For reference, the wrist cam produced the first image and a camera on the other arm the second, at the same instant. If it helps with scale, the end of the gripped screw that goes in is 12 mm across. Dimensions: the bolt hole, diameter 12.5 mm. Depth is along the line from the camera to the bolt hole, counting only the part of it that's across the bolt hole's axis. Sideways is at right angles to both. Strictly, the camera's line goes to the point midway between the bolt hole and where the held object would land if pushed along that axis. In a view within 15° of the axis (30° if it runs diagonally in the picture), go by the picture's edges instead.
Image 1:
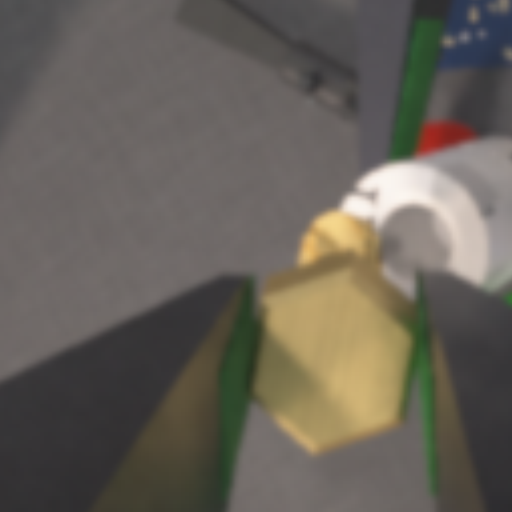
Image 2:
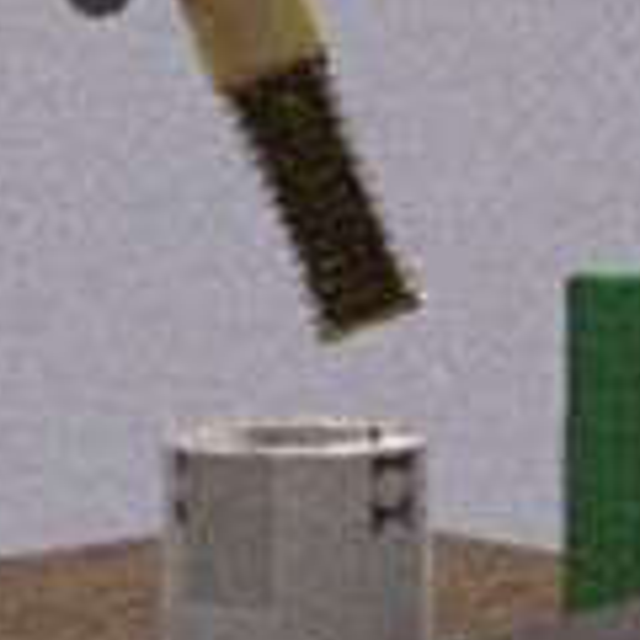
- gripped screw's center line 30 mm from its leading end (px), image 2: (253, 26)
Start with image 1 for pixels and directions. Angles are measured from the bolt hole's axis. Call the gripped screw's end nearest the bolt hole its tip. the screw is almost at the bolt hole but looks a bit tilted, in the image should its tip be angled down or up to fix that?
its tip should be angled down.
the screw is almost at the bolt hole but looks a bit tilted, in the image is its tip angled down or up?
its tip is angled up.
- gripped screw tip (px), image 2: (372, 323)
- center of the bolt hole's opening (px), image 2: (295, 435)
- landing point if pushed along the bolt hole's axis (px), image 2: (374, 433)
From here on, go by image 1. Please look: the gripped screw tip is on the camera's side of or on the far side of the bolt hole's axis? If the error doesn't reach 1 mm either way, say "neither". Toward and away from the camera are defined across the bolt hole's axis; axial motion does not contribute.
far side
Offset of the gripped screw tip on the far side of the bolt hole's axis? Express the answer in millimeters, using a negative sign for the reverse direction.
6.5
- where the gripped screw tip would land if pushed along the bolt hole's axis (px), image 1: (366, 239)
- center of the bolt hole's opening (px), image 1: (410, 244)
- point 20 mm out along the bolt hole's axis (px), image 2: (292, 220)
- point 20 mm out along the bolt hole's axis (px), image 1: (364, 266)
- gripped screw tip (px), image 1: (342, 249)
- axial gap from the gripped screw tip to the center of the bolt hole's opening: 10.3 mm
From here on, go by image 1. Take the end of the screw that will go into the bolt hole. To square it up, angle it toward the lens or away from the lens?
Toward the lens
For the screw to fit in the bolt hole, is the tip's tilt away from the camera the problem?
Yes
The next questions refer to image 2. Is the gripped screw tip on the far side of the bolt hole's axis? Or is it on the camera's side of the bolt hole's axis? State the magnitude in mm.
far side, 1.0 mm
